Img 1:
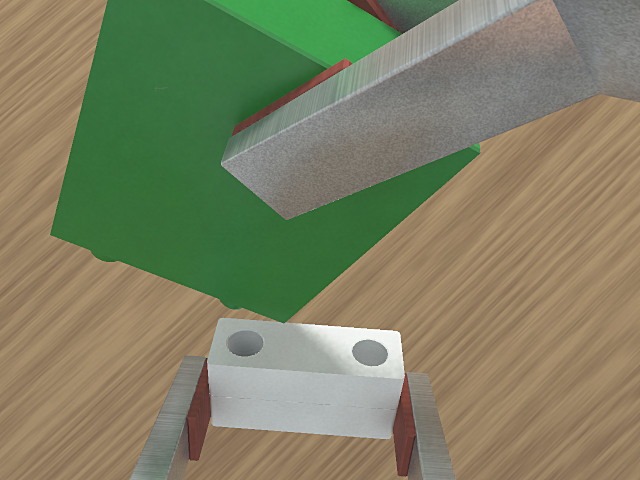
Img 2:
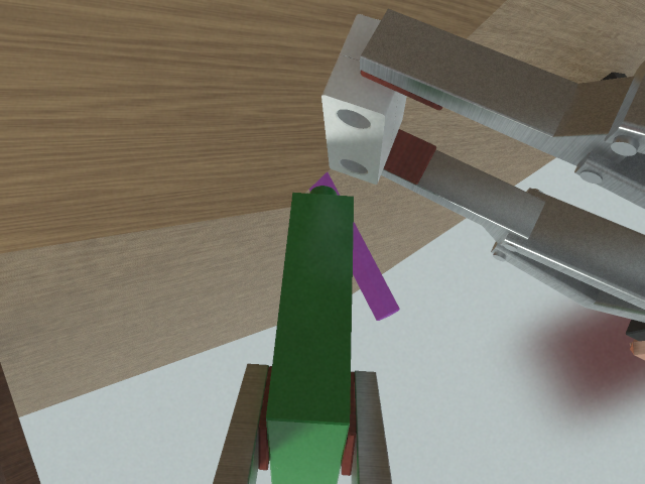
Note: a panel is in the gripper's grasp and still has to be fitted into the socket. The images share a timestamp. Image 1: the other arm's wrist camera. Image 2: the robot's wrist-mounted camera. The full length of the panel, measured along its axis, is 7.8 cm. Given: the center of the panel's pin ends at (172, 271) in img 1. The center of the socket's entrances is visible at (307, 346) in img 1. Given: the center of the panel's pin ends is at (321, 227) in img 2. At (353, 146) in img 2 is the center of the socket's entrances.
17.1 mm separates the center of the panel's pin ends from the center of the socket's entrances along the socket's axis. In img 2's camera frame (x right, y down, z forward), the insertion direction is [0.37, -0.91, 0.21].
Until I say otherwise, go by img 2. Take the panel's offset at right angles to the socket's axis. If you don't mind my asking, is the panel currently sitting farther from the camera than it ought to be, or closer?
farther

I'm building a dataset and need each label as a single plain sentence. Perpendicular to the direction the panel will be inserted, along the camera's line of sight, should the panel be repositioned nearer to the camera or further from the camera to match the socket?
It should be repositioned nearer to the camera.
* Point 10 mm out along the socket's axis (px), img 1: (309, 317)
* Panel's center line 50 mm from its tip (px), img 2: (312, 362)
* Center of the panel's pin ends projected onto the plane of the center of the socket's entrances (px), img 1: (178, 322)
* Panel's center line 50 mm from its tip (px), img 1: (252, 146)
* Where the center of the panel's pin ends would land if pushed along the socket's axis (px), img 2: (339, 182)

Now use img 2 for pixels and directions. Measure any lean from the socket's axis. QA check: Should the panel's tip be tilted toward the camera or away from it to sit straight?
The tip should be tilted 29° toward the camera.

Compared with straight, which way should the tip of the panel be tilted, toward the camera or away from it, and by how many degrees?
Toward the camera, 29°
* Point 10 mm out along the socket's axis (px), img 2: (340, 177)
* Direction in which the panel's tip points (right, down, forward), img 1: [-0.48, 0.48, 0.73]

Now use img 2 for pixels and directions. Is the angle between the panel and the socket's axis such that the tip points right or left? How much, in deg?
Left, 14 degrees

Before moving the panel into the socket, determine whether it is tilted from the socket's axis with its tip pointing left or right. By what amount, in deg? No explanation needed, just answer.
Left, 14 degrees

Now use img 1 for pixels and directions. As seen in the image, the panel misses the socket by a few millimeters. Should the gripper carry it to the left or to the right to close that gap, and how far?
To the right, 32.9 mm

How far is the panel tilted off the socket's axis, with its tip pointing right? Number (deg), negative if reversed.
-22

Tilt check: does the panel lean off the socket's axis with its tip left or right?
Left
